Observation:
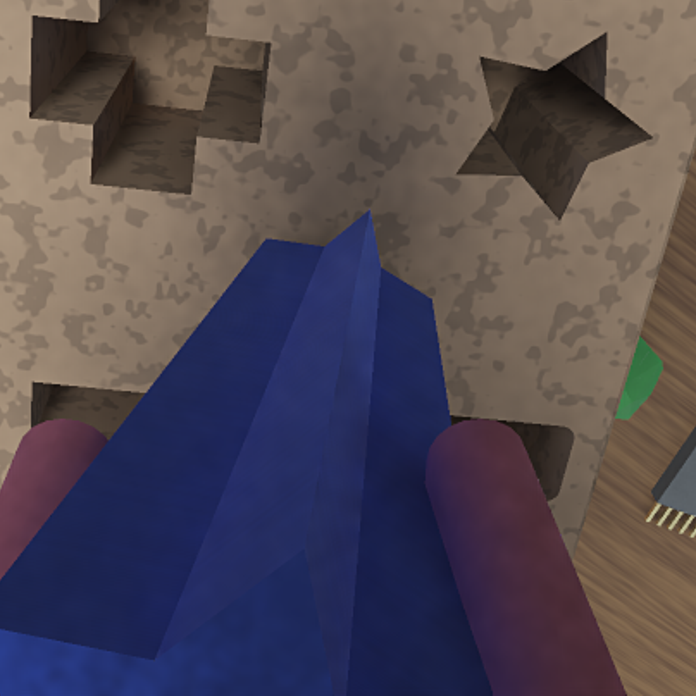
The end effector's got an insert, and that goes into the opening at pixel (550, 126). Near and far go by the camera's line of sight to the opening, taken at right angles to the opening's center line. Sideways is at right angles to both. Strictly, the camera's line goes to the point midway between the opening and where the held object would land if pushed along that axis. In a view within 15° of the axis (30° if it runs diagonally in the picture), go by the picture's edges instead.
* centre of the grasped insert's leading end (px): x=338, y=294
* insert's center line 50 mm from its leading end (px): x=299, y=447
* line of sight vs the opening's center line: 24°
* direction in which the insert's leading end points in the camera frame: [0.14, -0.11, 0.98]
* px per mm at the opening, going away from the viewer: 6.9
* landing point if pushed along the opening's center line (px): x=335, y=269
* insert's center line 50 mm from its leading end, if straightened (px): x=381, y=583

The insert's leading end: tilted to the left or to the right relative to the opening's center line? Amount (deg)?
right, 1°

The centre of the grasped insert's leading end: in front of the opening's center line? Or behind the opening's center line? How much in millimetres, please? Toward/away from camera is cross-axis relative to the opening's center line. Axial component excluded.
behind, 6.6 mm

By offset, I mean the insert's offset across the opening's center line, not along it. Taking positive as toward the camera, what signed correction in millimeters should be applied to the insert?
+6.6 mm

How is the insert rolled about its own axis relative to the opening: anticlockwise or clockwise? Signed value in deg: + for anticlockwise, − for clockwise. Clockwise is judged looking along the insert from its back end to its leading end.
+7

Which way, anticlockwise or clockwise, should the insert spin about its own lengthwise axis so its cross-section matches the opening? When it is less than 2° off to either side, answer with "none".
clockwise

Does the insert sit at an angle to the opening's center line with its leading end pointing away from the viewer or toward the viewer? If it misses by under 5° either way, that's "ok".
away

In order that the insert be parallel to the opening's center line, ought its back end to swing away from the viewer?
yes

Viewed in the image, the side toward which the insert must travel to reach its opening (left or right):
Right

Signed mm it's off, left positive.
34.6 mm
